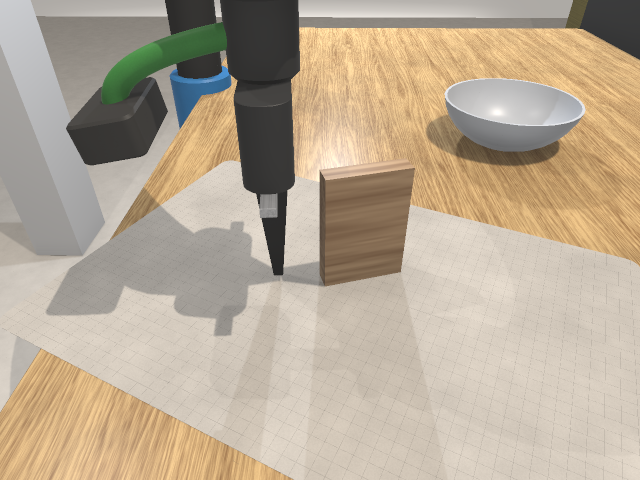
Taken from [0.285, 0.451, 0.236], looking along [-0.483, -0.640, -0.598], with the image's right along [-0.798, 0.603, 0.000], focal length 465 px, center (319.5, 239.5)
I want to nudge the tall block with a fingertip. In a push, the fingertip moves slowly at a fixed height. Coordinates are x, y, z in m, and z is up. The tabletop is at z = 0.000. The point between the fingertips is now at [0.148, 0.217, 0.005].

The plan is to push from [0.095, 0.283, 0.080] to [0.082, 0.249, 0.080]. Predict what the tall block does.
It starts to tip over.
